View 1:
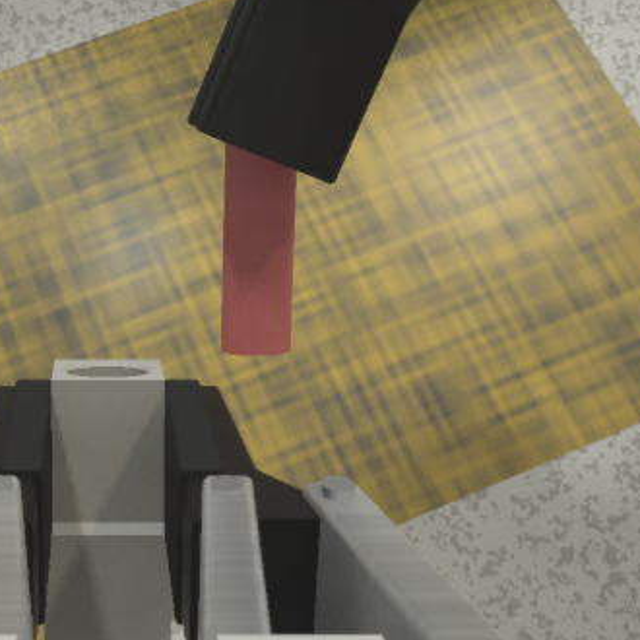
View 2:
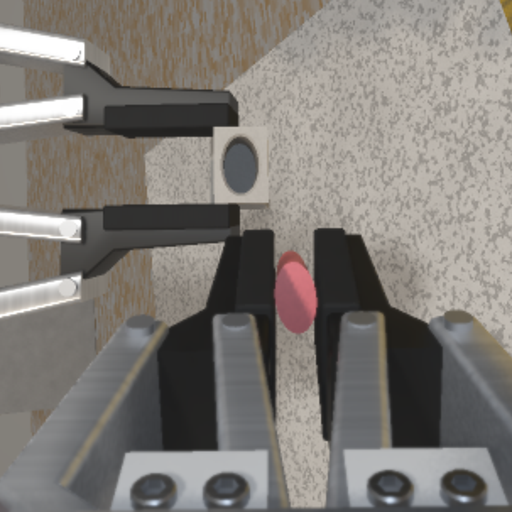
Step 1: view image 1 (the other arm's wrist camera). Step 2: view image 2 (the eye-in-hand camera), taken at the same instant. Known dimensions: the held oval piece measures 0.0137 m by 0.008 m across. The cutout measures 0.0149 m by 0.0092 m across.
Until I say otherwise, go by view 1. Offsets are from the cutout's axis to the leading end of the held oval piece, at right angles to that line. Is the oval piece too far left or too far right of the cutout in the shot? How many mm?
Right, 27.5 mm

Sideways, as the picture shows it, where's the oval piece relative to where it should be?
Too far right

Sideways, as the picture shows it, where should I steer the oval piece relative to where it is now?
Further left

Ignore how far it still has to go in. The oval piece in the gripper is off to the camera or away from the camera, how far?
Away from the camera, 15.4 mm.

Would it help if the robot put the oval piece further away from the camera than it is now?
No

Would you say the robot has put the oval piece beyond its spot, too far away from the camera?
Yes

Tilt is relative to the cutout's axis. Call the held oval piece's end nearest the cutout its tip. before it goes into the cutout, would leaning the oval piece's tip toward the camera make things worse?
no

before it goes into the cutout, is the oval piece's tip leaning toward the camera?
no
